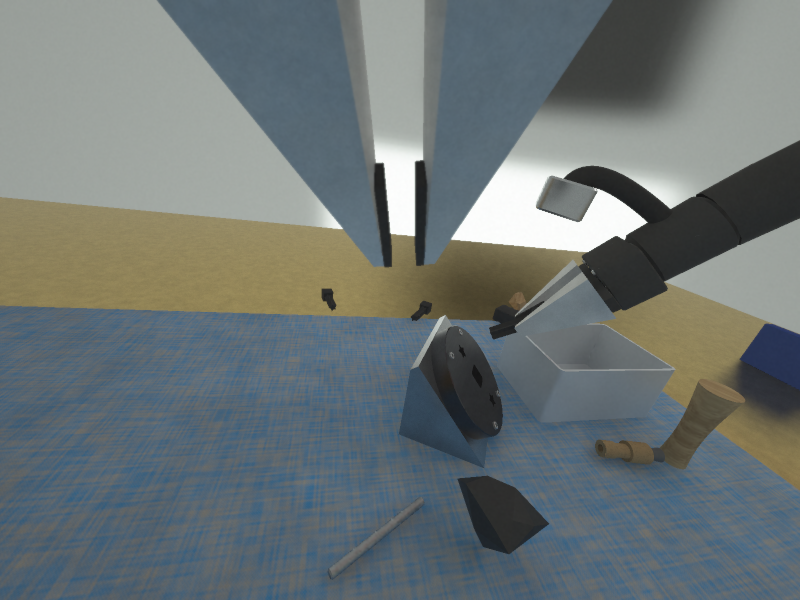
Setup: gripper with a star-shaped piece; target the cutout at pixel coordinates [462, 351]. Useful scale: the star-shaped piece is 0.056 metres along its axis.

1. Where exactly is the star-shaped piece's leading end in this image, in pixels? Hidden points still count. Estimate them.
[491, 334]
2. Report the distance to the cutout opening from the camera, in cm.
28.7 cm
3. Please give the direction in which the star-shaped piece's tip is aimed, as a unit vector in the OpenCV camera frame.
[-0.87, 0.35, 0.35]
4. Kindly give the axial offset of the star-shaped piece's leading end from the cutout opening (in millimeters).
29
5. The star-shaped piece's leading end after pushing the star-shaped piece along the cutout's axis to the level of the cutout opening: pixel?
[463, 345]
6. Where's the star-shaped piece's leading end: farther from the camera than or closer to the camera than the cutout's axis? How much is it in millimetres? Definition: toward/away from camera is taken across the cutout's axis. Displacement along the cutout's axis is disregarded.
Hard to tell from this view: probably between 0 mm and 11 mm farther. A closer look or another angle would help.
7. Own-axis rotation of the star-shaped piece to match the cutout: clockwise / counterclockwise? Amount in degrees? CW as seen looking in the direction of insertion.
Can't tell exactly from this view: somewhere between 13 deg clockwise and 22 deg counterclockwise. I'd look again from closer, or from another side.
